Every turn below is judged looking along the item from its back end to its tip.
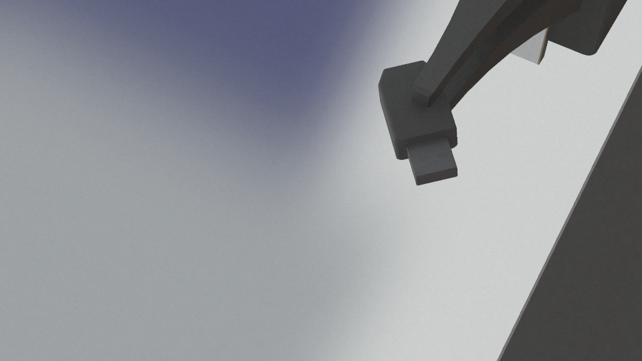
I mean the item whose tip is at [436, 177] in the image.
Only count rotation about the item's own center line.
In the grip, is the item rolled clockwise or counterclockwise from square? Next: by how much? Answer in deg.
clockwise, 10°
